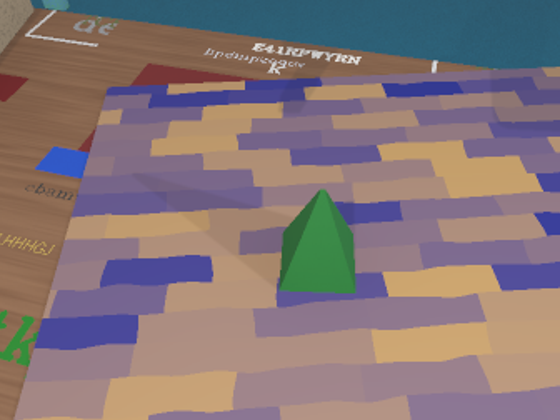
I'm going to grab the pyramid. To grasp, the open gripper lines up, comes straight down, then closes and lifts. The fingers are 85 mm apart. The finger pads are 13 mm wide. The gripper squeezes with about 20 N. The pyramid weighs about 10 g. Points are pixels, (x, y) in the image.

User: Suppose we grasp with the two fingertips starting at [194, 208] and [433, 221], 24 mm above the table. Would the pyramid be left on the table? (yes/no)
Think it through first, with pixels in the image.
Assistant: Way in: clear.
The fingers overlap it by 14 mm from their tips.
Width at the pads: 11 mm
Once gripped, the pads press on it about 20° from head-on.
Weight: about 10 g
Center of mass: [318, 244], 1 mm horizontally from the middle of where it's gripped
The pads can hold that.
Answer: no
